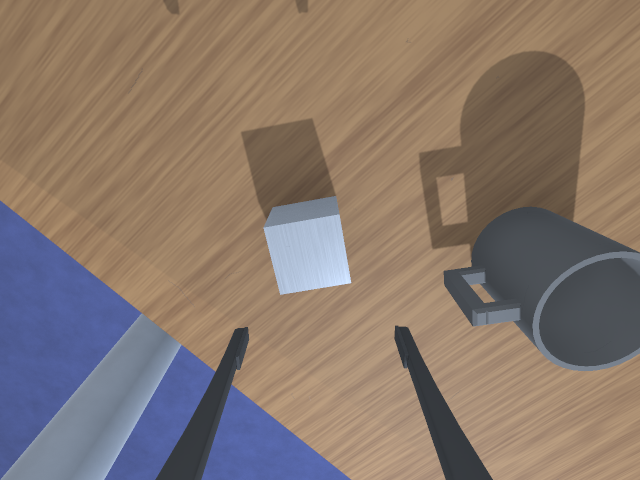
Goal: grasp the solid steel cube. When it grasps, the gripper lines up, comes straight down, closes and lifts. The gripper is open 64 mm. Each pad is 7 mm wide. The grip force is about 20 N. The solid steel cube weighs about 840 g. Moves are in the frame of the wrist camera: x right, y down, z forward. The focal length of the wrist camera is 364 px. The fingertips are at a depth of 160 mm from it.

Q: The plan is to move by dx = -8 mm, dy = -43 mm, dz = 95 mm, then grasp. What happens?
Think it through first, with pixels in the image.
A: Open fingertips: (264, 237) and (355, 236)
Their height above the table: 20 mm
Way in: clear.
The fingers overlap it by 28 mm from their tips.
Width at the pads: 48 mm
Once gripped, the pads press on it about 10° from head-on.
Weight: about 840 g
Center of mass: (309, 242), 3 mm horizontally from the middle of where it's gripped
The pads can hold that.
Answer: It's held firmly, and lifts cleanly.

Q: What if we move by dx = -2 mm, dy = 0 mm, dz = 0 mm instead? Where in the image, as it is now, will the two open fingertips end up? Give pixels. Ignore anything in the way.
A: (244, 332) and (390, 331)

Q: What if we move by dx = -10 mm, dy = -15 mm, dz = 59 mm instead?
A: (252, 283) and (358, 282)

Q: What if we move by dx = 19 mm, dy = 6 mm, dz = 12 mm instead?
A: (293, 339) and (428, 338)

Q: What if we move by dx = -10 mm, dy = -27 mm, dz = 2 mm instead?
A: (227, 270) and (371, 268)
